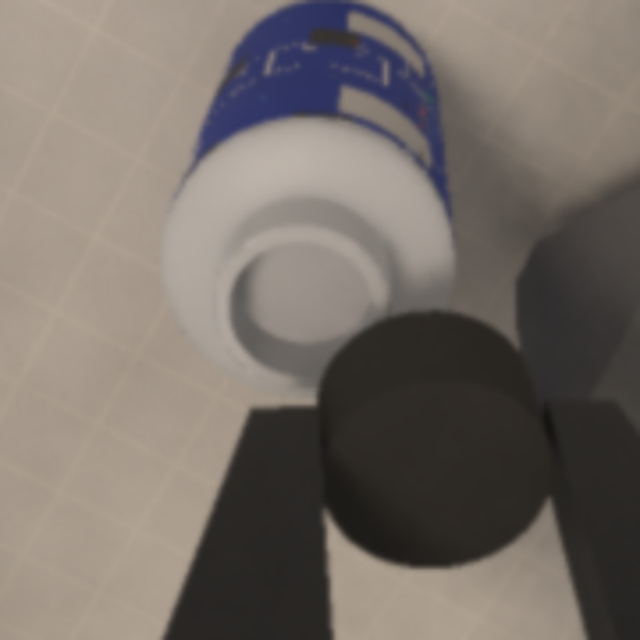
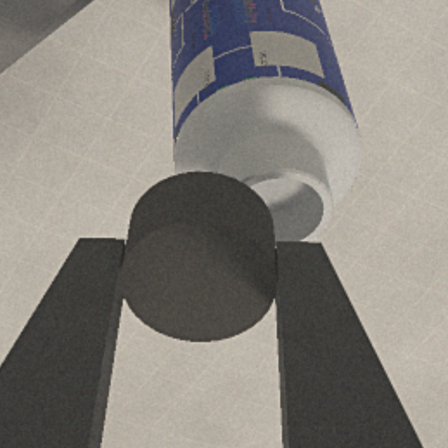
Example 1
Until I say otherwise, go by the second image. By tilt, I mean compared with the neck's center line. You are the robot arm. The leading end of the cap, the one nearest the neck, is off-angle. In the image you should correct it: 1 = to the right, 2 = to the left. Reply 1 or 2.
2
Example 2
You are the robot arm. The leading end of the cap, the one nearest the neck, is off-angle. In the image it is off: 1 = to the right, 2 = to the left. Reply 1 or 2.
1
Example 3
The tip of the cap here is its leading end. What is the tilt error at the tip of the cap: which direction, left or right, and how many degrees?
Right, 4°
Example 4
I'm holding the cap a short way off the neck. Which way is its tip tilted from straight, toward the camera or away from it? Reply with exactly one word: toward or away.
away
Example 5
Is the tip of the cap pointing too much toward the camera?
No
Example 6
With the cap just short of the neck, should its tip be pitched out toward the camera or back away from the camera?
Out toward the camera
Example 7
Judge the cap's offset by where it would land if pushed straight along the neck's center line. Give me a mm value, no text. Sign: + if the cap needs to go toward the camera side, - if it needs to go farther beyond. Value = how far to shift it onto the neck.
-8.8
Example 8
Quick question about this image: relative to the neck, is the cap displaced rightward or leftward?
It's displaced leftward.
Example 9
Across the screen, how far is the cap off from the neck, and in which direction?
14.7 mm to the left
